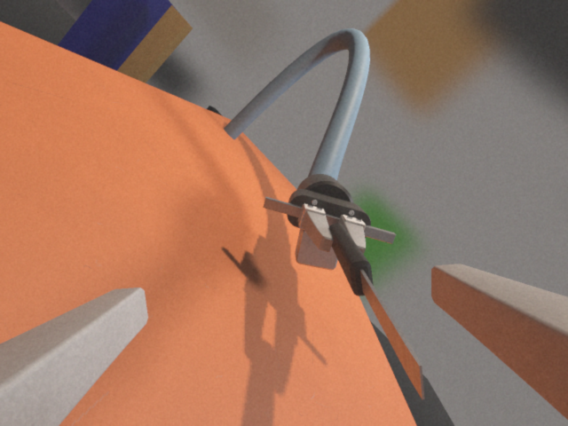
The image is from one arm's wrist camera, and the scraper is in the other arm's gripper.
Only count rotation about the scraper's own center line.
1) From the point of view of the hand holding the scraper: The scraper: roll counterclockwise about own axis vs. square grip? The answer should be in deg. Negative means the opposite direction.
-26
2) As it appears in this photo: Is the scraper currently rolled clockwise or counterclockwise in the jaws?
Counterclockwise
